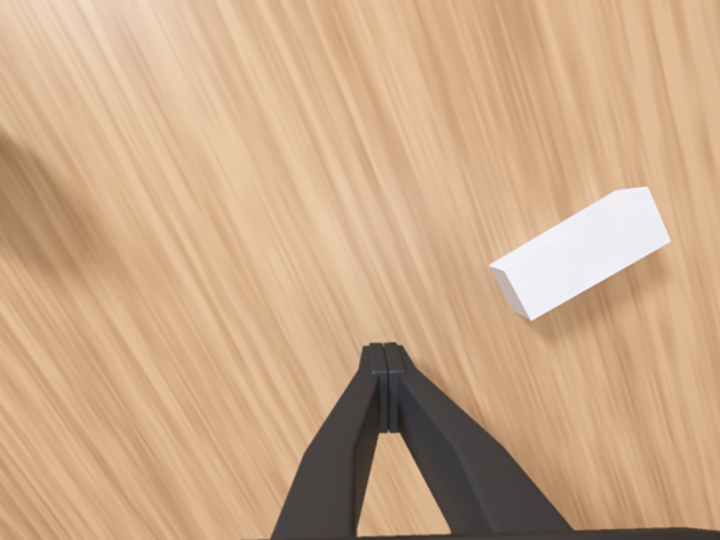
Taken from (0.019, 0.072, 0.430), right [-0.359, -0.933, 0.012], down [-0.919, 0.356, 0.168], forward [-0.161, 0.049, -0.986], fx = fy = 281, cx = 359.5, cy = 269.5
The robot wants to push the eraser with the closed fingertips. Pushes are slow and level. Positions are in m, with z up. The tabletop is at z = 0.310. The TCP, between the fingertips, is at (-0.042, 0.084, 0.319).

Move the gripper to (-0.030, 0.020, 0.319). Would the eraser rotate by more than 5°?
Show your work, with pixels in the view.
The push goes from (382, 368) to (518, 289).
In the view, it goes mostly right.
The center of mass is at (574, 254).
The push's line passes through the center of mass.
Pushing right, through the center of mass, slides it with almost no turn.
Answer: No.
